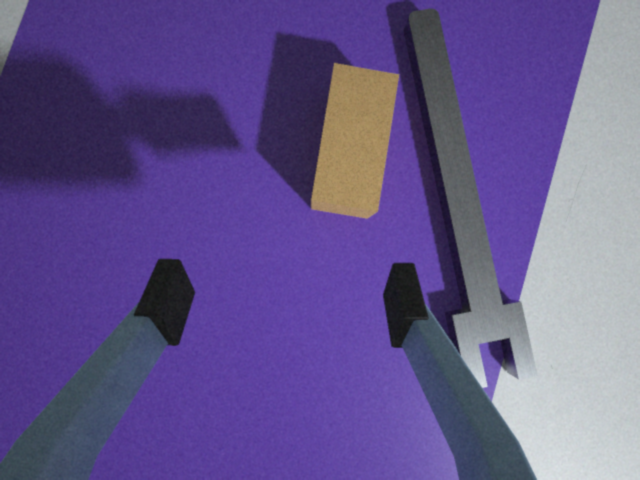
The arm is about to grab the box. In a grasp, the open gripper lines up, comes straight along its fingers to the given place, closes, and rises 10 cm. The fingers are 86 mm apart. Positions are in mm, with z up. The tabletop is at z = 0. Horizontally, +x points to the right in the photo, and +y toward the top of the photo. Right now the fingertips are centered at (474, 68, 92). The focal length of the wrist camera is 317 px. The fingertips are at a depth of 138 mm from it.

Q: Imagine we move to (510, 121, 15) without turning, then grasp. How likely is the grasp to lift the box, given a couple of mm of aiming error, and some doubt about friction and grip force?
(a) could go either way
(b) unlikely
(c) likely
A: c
